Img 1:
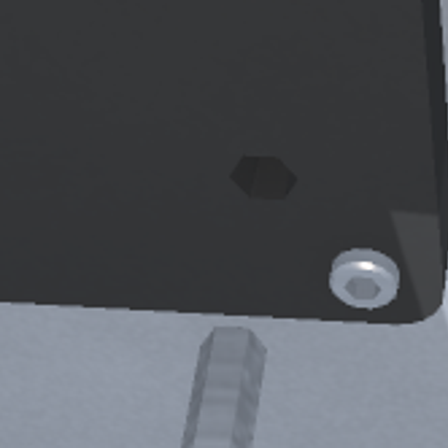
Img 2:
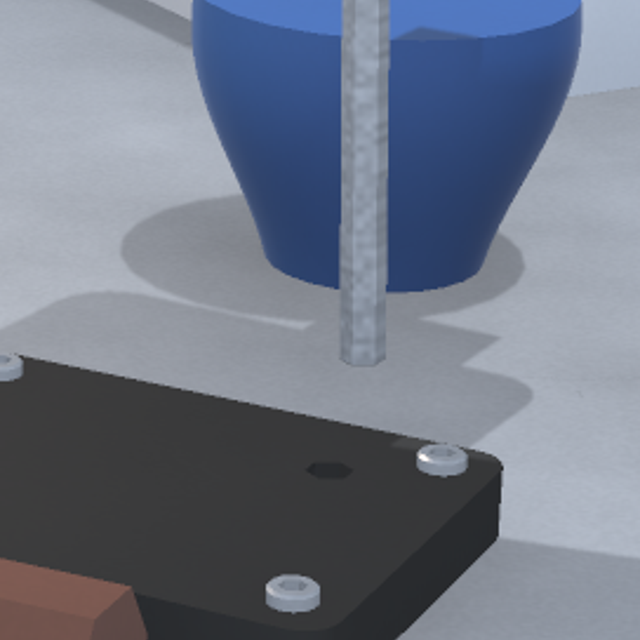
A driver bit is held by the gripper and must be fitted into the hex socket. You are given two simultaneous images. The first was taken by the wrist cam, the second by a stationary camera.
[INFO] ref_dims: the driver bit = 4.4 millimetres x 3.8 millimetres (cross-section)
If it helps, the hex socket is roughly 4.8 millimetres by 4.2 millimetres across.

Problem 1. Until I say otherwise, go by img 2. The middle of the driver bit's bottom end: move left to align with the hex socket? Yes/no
yes
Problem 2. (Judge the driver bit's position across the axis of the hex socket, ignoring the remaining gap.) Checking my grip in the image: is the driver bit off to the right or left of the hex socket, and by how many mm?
Right, 3 mm
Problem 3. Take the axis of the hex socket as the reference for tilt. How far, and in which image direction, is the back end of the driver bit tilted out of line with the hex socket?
2° to the left
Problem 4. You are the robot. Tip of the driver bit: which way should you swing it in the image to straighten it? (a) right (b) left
b
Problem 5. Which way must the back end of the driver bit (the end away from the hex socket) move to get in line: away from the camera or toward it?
Toward it
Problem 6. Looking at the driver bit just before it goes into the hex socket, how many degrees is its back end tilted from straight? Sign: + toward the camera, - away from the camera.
-5°
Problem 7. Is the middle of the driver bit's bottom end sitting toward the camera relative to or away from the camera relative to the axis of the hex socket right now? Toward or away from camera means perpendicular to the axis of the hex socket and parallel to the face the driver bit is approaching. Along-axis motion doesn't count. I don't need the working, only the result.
toward
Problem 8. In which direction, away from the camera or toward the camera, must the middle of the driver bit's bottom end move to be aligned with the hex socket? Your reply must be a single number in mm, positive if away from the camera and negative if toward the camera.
1
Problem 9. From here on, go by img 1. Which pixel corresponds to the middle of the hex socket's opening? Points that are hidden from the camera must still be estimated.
(263, 178)
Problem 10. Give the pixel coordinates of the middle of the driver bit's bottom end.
(234, 344)
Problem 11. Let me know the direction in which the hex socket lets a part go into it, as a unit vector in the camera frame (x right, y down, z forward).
[0.12, -0.60, 0.79]
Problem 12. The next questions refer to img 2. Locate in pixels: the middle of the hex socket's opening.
(329, 470)
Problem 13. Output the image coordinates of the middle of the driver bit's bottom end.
(362, 361)
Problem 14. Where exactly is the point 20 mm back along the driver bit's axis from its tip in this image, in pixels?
(364, 154)
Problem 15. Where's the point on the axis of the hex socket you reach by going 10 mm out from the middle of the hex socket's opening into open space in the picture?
(334, 374)
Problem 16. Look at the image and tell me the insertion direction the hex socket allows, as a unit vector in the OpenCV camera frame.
[-0.04, 0.92, 0.38]
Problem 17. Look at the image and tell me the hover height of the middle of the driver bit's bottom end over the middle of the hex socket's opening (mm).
12
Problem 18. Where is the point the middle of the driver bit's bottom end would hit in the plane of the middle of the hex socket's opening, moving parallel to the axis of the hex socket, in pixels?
(356, 476)
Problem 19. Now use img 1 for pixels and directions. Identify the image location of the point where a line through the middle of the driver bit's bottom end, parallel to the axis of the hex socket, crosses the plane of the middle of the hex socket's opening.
(266, 207)
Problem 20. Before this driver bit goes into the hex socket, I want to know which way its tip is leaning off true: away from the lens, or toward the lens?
Away from the lens
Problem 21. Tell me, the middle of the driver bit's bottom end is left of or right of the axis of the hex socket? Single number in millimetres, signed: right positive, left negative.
1
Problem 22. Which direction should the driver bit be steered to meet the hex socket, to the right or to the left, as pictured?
It should be steered to the left.
